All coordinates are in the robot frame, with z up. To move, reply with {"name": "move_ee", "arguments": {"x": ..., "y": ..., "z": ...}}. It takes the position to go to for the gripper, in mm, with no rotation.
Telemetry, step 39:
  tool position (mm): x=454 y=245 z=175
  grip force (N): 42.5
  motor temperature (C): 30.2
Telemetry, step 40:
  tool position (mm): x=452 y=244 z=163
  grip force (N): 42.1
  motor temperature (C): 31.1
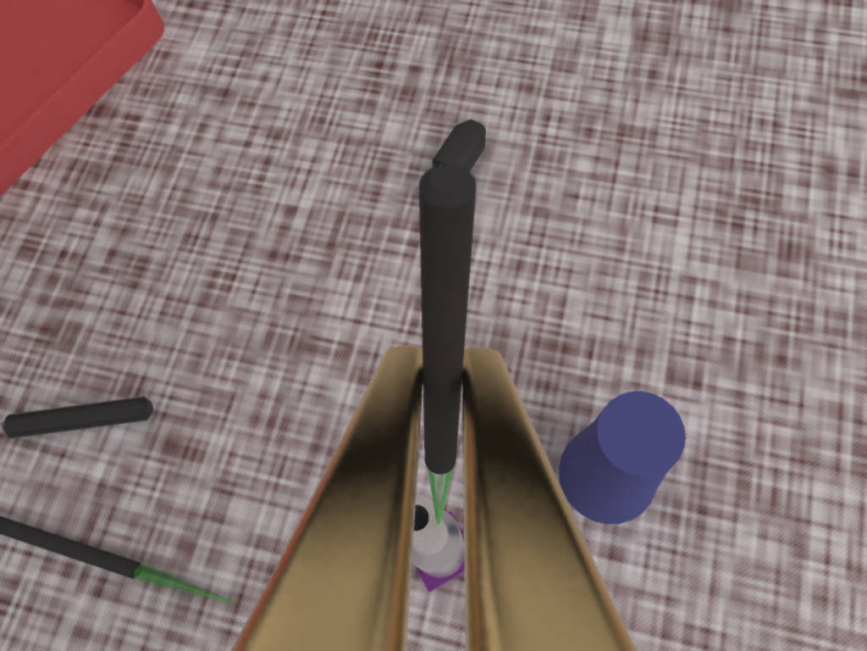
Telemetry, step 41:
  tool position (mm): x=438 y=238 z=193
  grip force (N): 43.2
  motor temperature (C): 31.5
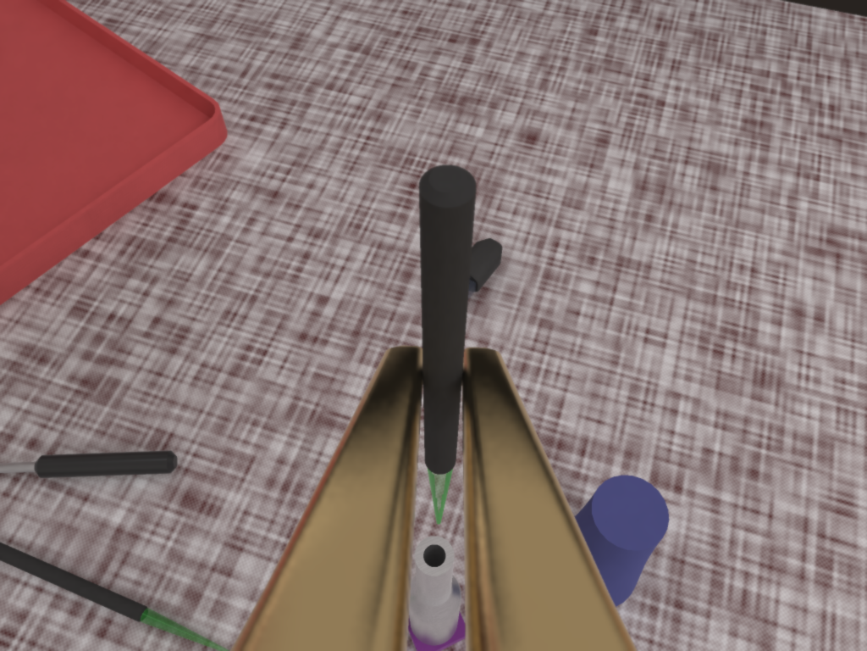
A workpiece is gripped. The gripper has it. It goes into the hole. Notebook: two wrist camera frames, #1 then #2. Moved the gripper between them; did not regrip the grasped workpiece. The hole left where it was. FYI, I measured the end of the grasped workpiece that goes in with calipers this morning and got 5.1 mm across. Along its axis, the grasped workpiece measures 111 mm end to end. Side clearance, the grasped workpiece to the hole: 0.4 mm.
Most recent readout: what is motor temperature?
31.5 C
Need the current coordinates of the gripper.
x=438 y=238 z=193
